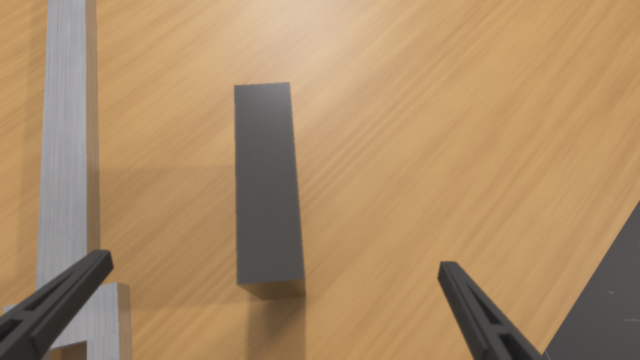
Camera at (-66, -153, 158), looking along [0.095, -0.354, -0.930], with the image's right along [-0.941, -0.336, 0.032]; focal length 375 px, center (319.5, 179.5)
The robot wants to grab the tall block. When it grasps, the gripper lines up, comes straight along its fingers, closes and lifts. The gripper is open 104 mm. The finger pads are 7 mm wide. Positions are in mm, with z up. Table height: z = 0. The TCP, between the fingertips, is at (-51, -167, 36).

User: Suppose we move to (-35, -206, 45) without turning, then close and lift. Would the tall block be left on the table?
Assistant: No
